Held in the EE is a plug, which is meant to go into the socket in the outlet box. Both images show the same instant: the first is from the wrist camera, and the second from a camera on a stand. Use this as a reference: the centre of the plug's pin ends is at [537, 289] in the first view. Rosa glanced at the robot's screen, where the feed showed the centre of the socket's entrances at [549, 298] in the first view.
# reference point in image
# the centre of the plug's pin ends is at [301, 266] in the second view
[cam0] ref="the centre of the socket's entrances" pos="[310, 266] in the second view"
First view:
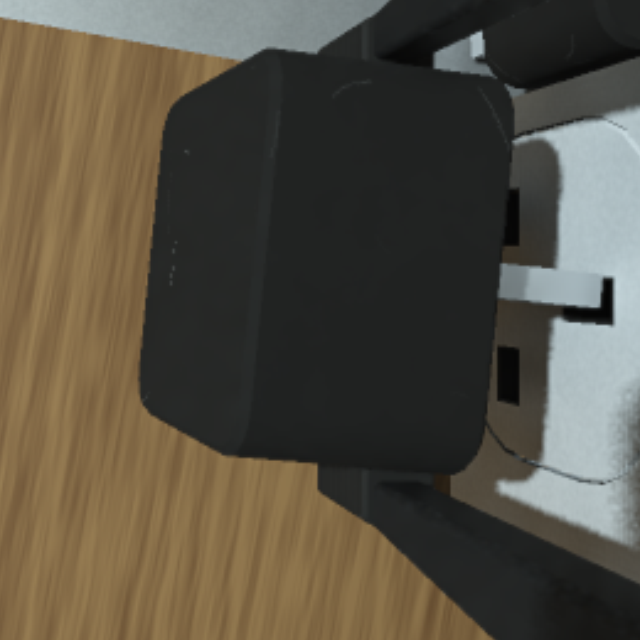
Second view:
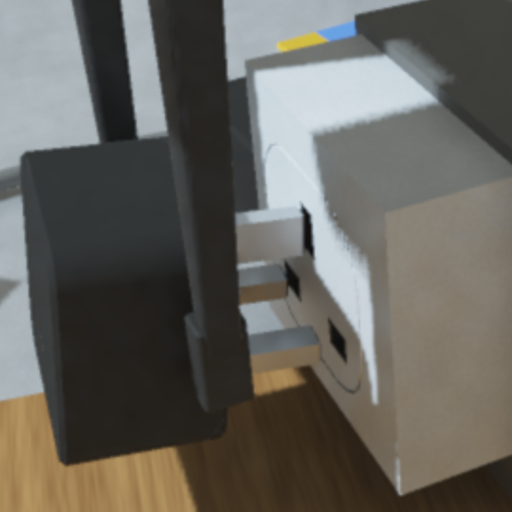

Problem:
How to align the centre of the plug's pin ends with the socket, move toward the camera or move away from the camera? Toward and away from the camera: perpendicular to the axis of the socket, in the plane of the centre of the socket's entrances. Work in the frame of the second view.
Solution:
toward
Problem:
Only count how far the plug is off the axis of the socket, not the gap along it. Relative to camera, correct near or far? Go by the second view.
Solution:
Near
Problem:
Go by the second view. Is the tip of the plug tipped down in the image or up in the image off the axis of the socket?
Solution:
down
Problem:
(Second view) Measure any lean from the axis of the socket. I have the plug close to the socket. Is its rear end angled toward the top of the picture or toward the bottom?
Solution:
Top
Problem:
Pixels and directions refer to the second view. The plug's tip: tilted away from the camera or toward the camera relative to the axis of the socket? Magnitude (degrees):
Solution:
2 degrees toward
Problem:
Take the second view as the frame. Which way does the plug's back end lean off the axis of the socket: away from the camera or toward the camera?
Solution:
away
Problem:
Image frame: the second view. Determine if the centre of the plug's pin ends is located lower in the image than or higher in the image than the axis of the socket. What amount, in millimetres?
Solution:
0 mm
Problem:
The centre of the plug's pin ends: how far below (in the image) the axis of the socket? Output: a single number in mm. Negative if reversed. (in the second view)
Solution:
0
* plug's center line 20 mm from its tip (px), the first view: [391, 273]
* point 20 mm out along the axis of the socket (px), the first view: [395, 298]
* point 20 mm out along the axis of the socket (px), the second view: [204, 297]
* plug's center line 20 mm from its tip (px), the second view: [191, 282]
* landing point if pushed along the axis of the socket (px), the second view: [308, 264]
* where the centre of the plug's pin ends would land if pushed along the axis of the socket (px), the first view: [548, 289]
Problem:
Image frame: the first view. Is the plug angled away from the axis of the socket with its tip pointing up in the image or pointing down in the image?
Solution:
down
